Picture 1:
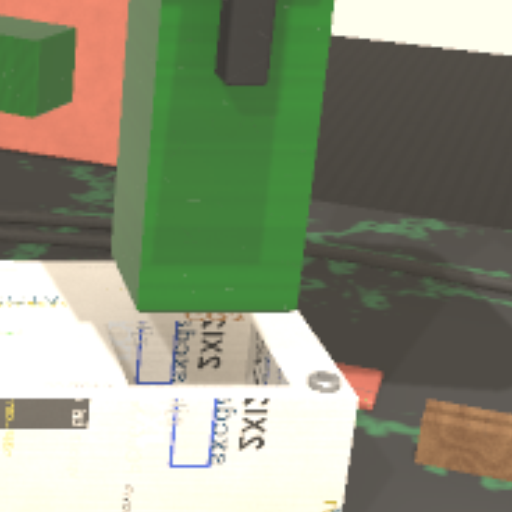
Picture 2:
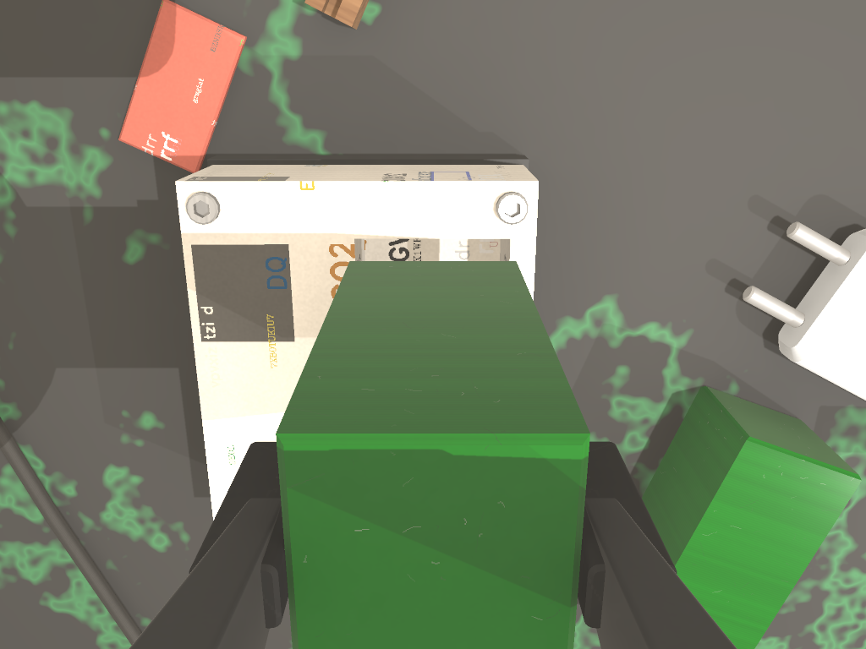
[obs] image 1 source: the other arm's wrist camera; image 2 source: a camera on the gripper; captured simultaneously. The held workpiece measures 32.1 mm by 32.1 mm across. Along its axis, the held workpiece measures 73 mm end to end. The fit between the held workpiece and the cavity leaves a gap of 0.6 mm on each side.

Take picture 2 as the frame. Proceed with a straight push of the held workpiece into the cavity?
Yes. It's lined up and straight, so push it straight in.
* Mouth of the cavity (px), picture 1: (193, 352)
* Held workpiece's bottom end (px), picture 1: (199, 284)
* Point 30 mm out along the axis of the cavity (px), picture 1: (206, 219)
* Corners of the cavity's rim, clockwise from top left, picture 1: (102, 320), (251, 321), (291, 385), (128, 386)
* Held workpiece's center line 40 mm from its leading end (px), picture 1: (217, 97)
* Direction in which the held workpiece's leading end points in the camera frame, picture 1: [-0.02, 0.92, 0.39]
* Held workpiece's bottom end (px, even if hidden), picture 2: (432, 337)
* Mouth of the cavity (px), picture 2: (432, 312)
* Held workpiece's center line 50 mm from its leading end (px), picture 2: (432, 462)
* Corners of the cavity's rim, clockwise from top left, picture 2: (354, 238), (510, 238), (505, 382), (359, 382)
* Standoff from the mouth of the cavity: 15.6 mm
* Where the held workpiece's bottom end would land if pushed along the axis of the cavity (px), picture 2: (432, 313)
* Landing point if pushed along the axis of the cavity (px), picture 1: (192, 352)
